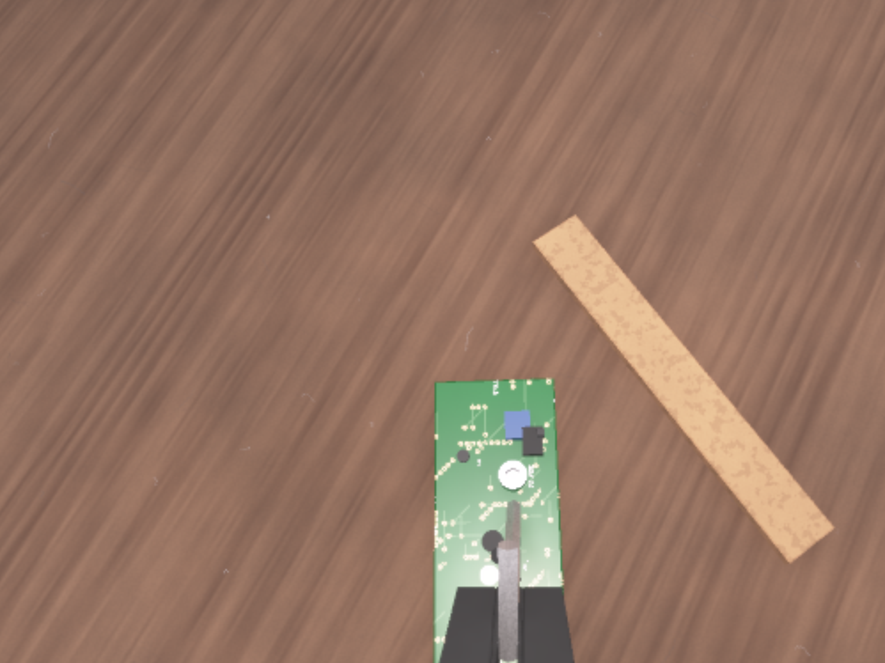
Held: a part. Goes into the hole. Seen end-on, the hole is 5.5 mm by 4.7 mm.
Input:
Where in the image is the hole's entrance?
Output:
(512, 474)
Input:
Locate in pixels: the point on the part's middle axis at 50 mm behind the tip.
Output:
(510, 590)
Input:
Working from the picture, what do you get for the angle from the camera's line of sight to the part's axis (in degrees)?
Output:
26°
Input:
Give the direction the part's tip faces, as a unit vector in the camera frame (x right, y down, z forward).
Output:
[0.00, -0.27, 0.96]
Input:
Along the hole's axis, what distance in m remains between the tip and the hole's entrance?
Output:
Can't tell exactly from nearly end-on: probably 0.0000 to 0.0170 m. A look from the side would settle it.
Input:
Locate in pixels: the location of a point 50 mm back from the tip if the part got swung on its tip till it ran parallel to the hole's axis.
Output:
(510, 478)
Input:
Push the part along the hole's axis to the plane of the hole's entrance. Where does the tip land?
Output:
(514, 511)
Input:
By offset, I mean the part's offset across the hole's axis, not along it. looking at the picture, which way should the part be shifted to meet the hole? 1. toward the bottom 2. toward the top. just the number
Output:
2
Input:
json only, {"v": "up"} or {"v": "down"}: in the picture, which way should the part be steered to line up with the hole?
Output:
{"v": "up"}
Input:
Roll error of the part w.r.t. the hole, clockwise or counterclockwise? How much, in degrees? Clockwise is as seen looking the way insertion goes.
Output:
Can't tell exactly from this view: probably between 19° clockwise and 9° counterclockwise. I'd look again from closer, or from another side.
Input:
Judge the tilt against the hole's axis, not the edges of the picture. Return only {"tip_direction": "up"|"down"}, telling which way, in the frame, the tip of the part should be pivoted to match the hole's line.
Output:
{"tip_direction": "down"}
